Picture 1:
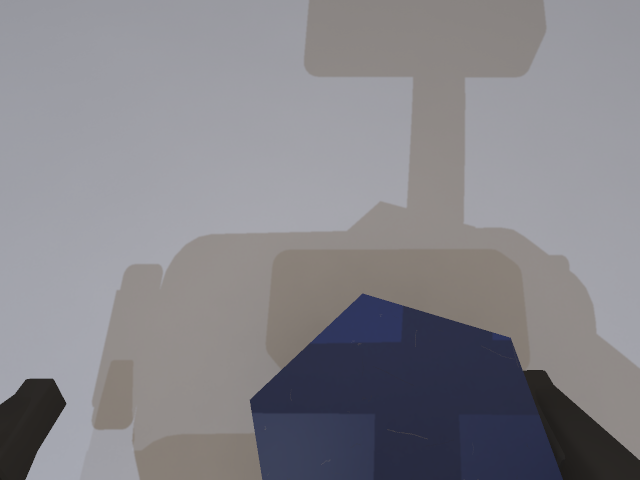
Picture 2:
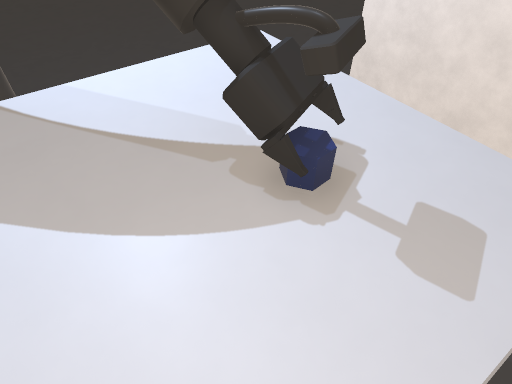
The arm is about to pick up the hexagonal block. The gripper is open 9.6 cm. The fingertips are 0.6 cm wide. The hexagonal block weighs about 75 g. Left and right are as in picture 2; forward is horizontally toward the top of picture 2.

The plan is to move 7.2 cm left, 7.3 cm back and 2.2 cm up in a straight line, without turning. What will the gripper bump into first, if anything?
The hexagonal block
